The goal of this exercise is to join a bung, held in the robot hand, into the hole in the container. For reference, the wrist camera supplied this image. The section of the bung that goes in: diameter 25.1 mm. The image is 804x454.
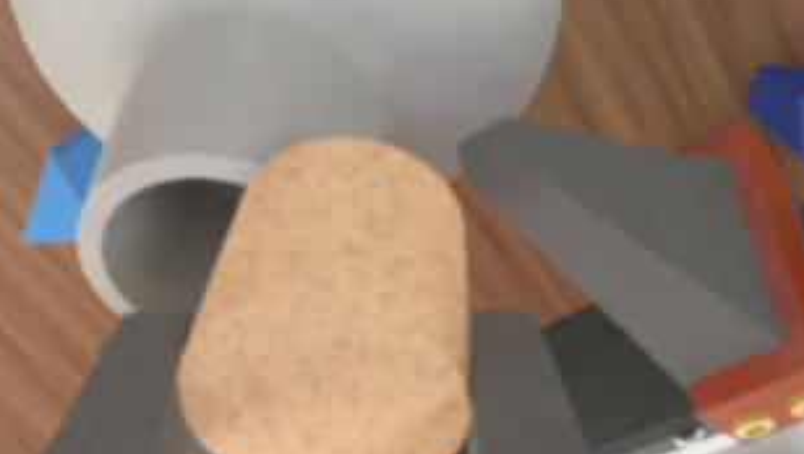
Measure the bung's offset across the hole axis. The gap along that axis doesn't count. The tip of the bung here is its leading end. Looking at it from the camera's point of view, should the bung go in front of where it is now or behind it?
behind
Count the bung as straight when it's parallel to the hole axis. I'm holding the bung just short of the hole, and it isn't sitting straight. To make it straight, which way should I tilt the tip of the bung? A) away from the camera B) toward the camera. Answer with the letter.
B
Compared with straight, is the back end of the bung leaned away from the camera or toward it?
Toward the camera
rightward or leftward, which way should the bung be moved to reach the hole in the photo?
leftward
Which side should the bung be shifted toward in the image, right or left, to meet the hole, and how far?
Left, 13.2 mm
